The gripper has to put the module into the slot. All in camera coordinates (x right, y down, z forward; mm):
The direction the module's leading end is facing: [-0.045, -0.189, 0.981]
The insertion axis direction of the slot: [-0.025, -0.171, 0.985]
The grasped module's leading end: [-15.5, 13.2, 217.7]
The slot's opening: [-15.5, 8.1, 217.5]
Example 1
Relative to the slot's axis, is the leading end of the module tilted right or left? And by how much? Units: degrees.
Left, 1 degree

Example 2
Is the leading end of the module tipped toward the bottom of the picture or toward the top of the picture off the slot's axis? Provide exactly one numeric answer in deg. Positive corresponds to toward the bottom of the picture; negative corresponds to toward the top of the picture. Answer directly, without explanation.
-1

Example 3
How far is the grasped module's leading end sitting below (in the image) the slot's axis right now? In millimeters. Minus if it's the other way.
5.1
